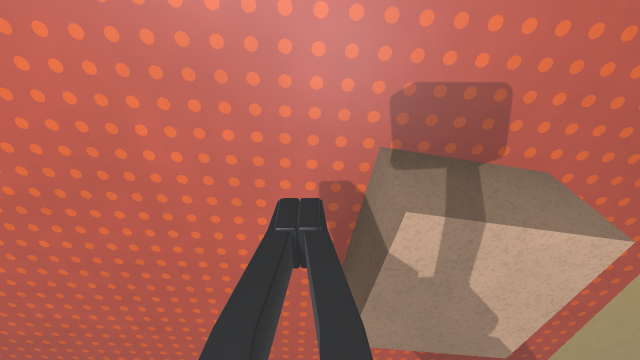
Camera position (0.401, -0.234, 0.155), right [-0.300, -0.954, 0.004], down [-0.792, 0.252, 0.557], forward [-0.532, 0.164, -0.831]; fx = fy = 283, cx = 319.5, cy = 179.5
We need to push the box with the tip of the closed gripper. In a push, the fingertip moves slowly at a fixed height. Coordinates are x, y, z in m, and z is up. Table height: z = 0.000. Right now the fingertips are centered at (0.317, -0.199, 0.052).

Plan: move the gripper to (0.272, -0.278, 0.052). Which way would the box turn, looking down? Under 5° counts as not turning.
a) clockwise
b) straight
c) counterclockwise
a

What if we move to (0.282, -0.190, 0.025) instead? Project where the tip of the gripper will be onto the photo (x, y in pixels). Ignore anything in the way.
(308, 232)

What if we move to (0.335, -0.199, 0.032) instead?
(291, 165)
